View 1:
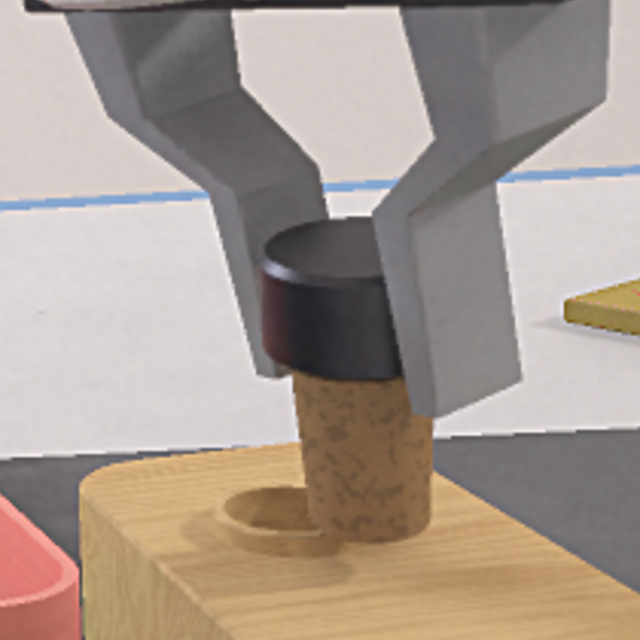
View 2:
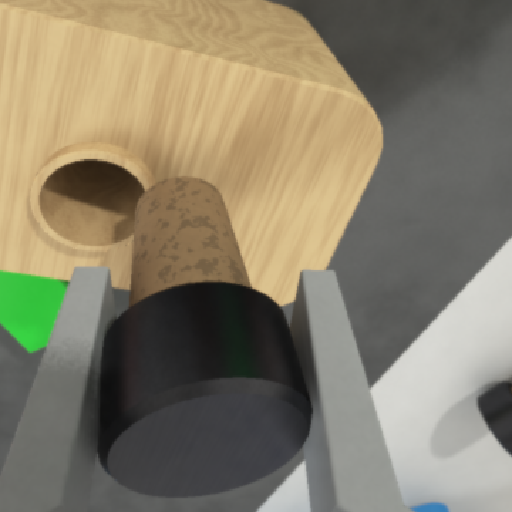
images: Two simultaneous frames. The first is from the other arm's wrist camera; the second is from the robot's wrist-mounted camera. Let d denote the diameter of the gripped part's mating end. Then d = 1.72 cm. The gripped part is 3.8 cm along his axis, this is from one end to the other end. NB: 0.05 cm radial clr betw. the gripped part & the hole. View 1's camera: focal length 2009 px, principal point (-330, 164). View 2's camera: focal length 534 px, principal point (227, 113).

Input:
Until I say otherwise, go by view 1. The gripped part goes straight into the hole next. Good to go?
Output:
No. Tilt the gripped part's rear end 7 degrees further from the camera, pivoting on its tip. Move the gripped part 9.9 mm to the left and 10.8 mm further from the camera. Then slide it straight in.

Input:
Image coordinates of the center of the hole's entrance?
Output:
(291, 508)

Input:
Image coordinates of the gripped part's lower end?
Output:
(369, 516)

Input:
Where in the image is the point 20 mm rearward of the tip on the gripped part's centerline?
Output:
(362, 375)

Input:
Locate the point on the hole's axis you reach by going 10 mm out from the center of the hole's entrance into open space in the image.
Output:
(290, 438)

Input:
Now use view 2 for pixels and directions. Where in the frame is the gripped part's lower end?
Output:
(180, 210)

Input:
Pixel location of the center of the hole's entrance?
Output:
(94, 204)

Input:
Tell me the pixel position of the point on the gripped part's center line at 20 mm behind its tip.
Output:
(193, 313)

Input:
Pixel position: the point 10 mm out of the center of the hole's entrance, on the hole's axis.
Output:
(85, 244)

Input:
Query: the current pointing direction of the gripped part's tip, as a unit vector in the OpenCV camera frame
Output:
[-0.16, -0.55, 0.82]

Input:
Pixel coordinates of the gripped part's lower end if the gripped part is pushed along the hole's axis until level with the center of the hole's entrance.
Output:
(180, 199)

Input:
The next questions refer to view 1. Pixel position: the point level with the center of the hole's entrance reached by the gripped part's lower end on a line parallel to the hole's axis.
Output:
(369, 539)
